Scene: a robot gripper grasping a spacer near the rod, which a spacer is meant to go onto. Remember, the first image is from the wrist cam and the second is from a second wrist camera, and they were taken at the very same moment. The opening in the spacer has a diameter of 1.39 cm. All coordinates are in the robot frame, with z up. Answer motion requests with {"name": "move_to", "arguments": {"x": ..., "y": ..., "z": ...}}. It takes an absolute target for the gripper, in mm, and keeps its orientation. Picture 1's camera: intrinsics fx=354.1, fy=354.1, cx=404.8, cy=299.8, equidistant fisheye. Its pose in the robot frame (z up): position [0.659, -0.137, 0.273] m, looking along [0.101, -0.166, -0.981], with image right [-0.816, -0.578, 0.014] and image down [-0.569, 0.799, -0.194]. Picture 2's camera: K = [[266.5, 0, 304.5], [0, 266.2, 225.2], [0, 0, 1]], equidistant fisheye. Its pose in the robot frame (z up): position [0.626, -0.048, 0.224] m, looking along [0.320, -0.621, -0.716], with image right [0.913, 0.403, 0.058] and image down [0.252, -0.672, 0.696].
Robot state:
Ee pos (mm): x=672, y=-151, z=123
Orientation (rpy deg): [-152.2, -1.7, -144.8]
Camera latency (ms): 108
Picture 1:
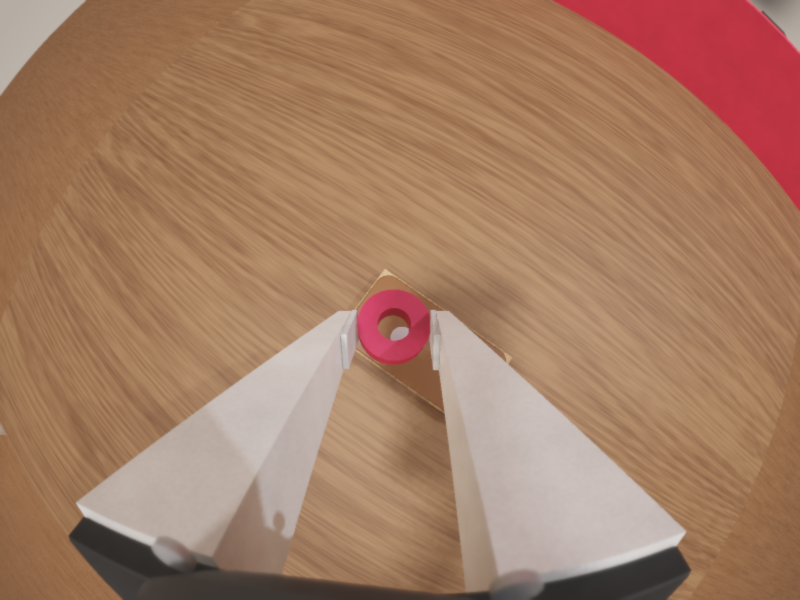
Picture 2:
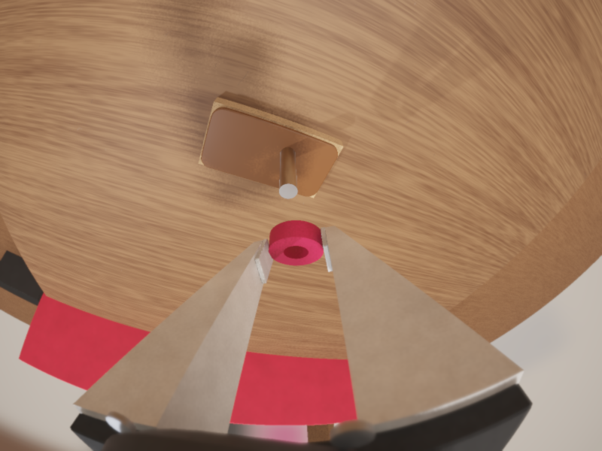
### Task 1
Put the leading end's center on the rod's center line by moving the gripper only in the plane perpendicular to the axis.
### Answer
{"name": "move_to", "arguments": {"x": 669, "y": -154, "z": 123}}
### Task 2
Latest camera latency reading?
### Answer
108 ms
